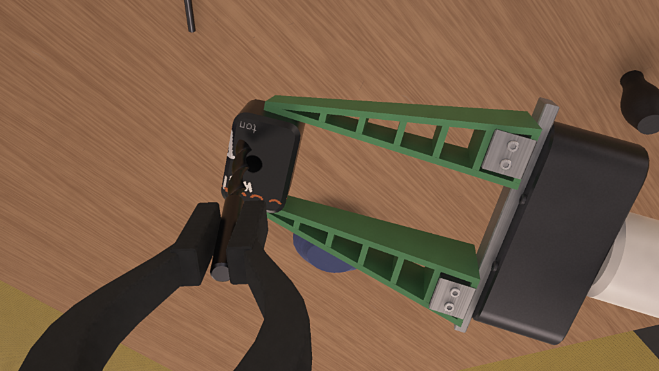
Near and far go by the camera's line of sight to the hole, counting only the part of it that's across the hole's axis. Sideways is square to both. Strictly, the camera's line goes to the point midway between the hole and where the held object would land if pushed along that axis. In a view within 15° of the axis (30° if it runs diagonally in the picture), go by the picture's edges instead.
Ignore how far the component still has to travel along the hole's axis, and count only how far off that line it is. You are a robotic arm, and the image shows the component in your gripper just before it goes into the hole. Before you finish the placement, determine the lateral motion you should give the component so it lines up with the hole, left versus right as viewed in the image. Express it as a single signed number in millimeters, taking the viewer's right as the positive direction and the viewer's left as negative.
+7.2 mm
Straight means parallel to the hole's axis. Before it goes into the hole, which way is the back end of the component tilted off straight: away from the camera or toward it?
The back end is tilted 2° away from the camera.
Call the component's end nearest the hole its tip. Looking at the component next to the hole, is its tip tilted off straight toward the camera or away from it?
Its tip is tilted off toward the camera.
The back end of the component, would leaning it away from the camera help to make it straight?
No
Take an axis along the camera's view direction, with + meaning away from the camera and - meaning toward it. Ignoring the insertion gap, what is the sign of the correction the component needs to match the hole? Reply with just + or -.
+
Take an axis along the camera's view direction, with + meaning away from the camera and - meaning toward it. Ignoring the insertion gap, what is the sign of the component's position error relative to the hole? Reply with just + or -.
-
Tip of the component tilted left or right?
Left
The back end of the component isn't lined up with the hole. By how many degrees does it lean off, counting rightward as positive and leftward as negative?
+9°
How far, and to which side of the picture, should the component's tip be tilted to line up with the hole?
9° to the right
